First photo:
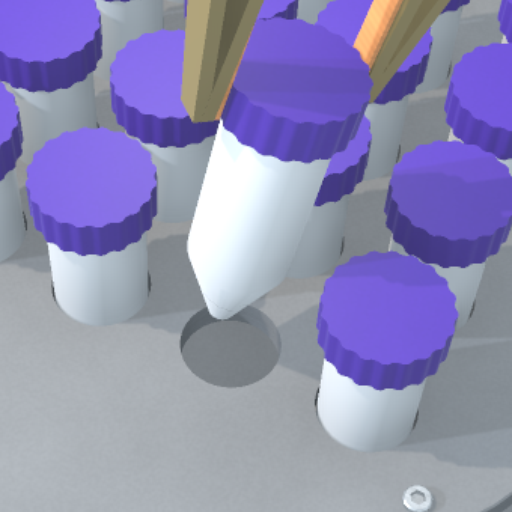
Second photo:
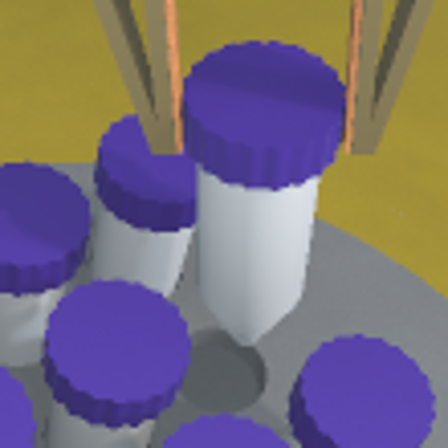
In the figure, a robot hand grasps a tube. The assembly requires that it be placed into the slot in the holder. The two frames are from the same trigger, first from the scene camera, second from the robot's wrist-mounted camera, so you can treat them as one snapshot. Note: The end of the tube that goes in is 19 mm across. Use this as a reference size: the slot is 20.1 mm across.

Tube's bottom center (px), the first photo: [220, 309]

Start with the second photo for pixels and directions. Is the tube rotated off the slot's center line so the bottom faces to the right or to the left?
Right

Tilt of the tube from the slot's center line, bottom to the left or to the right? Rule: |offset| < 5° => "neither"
Right
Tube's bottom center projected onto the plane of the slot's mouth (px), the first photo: [219, 347]
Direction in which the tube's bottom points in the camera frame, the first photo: [-0.22, 0.61, 0.77]
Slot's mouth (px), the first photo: [230, 343]
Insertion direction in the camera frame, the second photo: [-0.24, 0.58, 0.77]
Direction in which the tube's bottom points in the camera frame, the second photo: [-0.06, 0.61, 0.79]

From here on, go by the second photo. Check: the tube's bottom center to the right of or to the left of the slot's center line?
Right

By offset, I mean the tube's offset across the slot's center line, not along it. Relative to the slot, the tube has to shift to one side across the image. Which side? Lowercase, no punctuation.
left
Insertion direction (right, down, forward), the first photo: [-0.05, 0.56, 0.82]
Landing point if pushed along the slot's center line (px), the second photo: [230, 371]
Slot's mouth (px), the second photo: [218, 369]
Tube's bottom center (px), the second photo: [245, 335]
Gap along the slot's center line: 13 mm
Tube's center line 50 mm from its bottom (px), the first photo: [281, 121]
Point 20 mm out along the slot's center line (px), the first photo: [233, 285]
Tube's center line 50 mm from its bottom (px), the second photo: [260, 147]
